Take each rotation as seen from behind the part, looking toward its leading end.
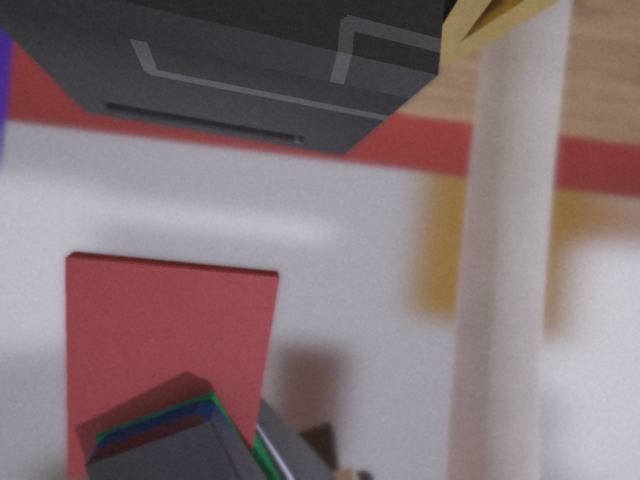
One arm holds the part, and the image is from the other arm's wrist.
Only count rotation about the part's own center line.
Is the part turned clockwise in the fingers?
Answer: yes
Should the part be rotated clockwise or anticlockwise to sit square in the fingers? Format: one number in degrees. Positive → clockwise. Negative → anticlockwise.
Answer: -6
